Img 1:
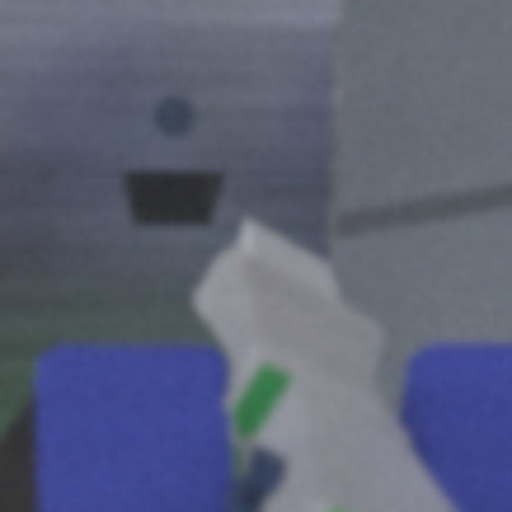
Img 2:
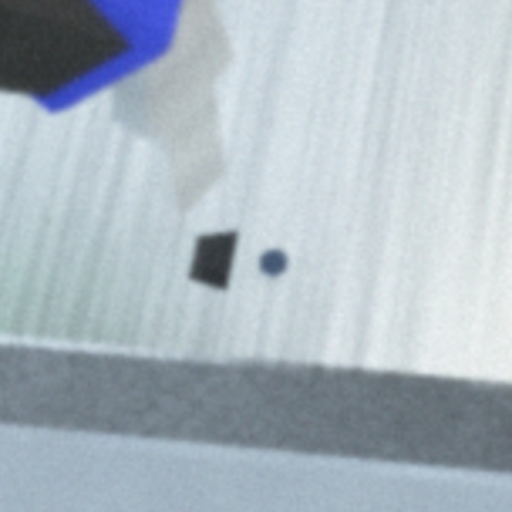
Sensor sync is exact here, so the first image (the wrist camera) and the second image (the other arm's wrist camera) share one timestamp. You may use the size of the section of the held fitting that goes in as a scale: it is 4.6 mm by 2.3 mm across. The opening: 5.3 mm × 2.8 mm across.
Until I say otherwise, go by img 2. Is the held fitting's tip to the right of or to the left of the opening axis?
left
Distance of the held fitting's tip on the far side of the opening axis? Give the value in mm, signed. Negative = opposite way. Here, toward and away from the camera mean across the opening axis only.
-4.1
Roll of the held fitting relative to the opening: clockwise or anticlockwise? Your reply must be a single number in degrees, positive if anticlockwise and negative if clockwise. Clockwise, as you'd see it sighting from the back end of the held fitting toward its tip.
-30
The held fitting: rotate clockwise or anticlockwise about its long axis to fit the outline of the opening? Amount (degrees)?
anticlockwise, 30°
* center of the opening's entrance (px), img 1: (173, 198)
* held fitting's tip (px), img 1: (274, 260)
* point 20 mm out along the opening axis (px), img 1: (192, 317)
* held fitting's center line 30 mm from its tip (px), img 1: (330, 480)
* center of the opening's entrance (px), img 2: (213, 258)
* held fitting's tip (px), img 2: (189, 191)
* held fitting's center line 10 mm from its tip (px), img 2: (171, 75)
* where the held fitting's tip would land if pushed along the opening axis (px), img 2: (206, 308)
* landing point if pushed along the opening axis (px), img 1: (257, 193)
